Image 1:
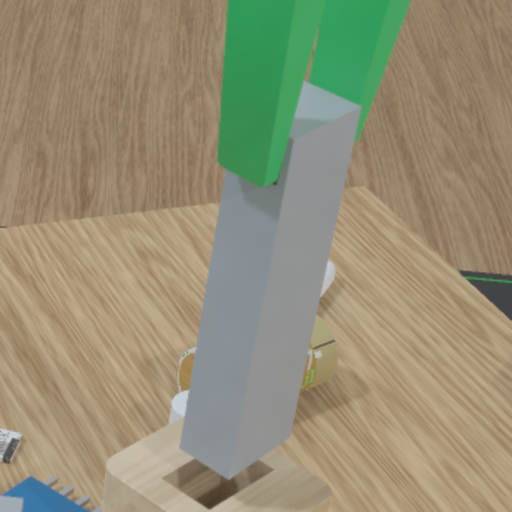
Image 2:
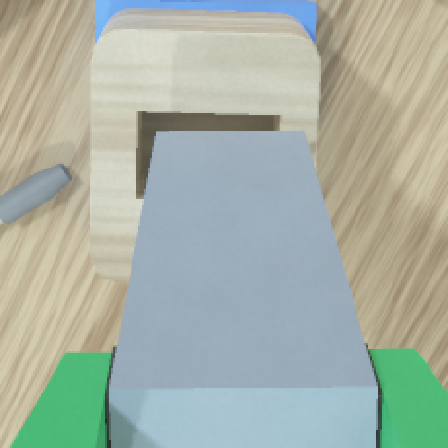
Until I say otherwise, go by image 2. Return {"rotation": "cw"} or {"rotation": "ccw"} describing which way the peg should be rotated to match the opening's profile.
{"rotation": "cw"}
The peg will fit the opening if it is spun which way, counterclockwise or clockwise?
clockwise
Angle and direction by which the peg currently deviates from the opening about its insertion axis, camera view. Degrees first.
2° counterclockwise
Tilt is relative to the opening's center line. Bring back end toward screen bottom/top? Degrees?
Toward screen top, 2°
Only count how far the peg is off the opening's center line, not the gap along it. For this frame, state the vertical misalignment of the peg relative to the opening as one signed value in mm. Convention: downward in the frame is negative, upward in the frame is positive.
-1.3 mm
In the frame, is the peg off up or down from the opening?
down
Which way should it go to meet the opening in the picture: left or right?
Left
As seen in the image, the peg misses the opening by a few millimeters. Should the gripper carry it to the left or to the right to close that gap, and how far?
To the left, 5.1 mm
